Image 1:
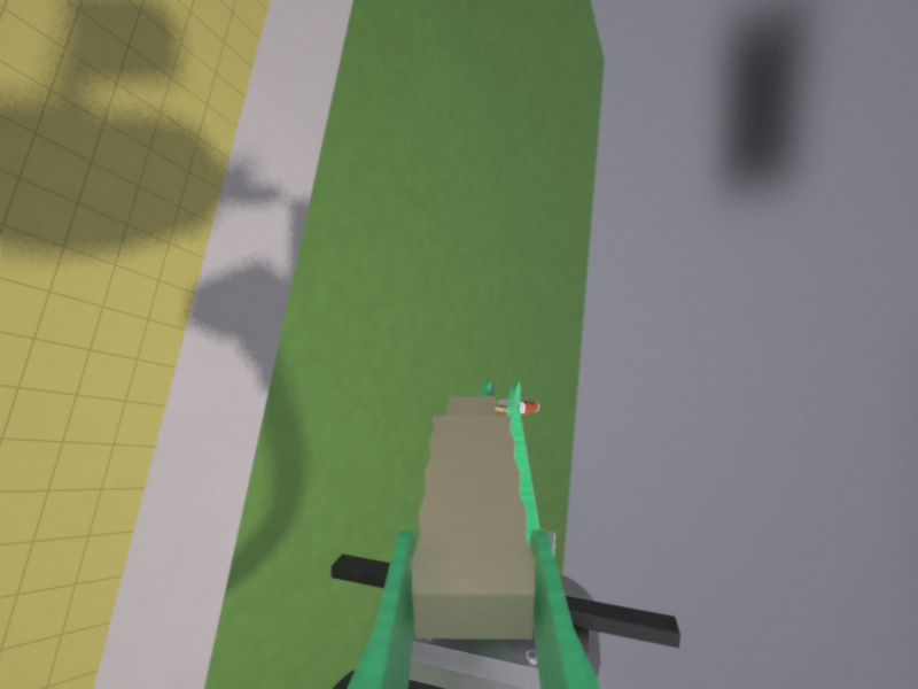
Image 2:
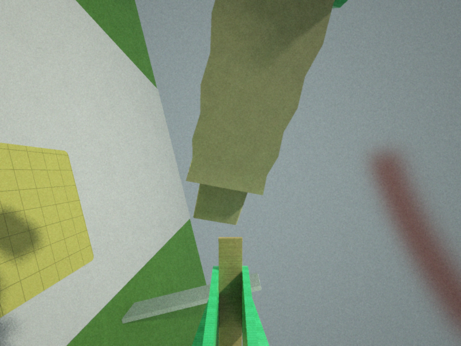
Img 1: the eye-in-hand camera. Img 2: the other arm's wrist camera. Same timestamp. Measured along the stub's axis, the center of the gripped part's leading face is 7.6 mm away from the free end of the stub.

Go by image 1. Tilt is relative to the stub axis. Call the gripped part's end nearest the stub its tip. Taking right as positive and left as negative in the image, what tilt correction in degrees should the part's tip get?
10.5°
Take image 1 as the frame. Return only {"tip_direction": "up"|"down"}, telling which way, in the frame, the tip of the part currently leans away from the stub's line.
{"tip_direction": "up"}
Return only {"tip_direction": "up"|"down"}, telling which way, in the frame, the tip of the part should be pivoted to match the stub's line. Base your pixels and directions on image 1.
{"tip_direction": "down"}
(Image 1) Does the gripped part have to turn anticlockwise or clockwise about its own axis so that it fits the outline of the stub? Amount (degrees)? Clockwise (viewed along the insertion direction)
clockwise, 2.7 deg
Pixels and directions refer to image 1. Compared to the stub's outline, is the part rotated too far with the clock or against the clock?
against
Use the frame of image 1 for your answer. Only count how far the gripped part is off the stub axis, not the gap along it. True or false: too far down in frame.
False
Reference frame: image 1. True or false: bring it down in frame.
True
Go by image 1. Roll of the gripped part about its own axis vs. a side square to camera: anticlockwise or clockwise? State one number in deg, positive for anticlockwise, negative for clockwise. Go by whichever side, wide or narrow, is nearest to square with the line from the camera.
0.0
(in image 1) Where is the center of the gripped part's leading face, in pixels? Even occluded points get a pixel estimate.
(471,406)
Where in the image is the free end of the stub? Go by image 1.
(491,408)
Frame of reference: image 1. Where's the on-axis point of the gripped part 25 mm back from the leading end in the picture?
(472,455)
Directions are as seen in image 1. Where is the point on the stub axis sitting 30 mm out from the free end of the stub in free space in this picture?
(471,409)
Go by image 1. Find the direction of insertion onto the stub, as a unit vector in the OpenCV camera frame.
[0.23, 0.12, 0.97]
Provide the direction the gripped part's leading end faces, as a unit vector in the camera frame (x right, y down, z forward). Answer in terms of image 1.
[0.02, -0.36, 0.93]
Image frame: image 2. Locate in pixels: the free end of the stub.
(230,237)
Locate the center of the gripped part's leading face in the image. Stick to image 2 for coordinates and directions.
(215,214)
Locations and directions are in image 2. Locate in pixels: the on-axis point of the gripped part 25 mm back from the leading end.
(234,143)
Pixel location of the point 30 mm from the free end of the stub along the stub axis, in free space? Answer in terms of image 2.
(230,141)
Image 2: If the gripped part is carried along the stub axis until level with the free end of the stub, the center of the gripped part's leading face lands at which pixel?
(215,237)
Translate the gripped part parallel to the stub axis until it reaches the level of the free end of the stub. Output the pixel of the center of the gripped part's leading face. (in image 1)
(476,406)
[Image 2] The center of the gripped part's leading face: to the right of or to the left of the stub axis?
left
